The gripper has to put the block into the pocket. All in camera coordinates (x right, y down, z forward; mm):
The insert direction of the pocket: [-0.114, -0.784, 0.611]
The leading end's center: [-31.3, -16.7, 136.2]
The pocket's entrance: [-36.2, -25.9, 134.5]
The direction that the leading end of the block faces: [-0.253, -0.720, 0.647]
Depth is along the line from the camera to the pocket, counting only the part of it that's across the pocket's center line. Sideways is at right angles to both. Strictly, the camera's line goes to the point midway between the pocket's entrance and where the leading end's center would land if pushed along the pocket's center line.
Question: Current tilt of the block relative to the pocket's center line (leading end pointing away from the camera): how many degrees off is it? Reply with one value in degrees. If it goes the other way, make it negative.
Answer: 6

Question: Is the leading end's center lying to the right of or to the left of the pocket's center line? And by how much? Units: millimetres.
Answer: Right, 5.6 mm

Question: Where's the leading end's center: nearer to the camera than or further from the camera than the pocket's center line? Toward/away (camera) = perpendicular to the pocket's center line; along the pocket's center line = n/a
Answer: Further

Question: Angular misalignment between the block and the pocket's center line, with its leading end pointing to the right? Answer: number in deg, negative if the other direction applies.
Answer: -7
